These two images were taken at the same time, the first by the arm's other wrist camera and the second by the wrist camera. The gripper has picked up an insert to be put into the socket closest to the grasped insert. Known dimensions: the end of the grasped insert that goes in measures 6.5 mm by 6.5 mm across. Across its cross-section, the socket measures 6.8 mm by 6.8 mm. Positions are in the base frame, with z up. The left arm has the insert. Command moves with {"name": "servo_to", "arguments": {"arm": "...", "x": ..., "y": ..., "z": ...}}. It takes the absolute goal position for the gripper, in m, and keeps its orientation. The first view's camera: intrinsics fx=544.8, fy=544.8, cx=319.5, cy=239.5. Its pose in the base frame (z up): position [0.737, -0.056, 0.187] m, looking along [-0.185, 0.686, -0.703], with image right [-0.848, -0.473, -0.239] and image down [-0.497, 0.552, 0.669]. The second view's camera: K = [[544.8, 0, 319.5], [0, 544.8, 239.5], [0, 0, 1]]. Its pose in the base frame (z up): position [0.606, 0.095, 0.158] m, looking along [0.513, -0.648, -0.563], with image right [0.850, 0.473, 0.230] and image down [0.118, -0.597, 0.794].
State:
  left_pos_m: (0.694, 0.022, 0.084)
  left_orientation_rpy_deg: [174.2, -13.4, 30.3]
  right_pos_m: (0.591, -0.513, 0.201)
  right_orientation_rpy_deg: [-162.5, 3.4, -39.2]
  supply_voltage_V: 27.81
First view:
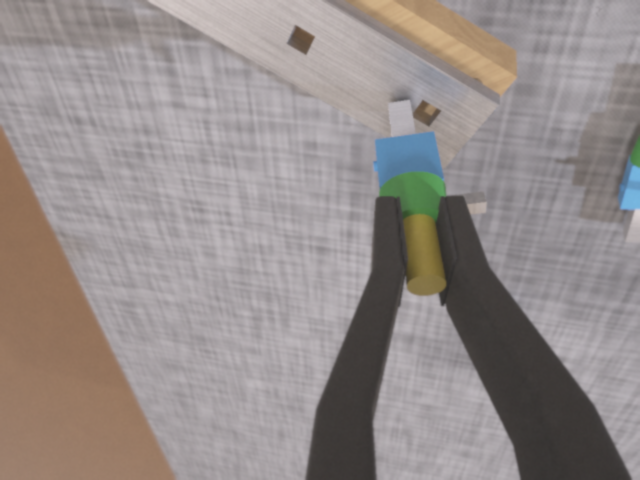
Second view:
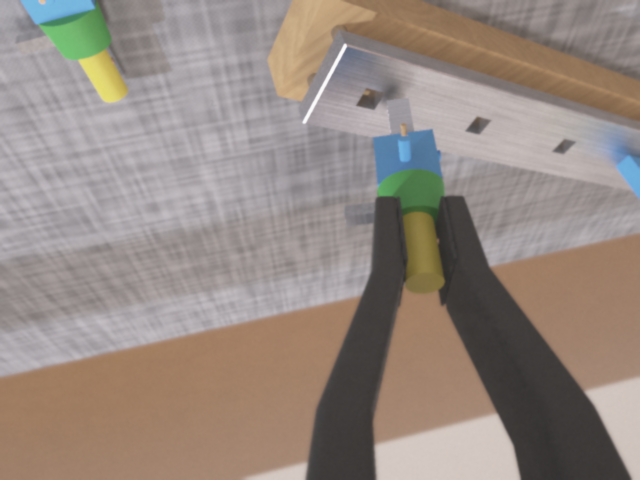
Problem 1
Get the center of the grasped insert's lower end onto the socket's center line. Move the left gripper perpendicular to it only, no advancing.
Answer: {"name": "servo_to", "arguments": {"arm": "left", "x": 0.686, "y": 0.020, "z": 0.084}}
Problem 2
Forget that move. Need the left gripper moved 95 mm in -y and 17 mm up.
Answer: {"name": "servo_to", "arguments": {"arm": "left", "x": 0.694, "y": -0.073, "z": 0.101}}
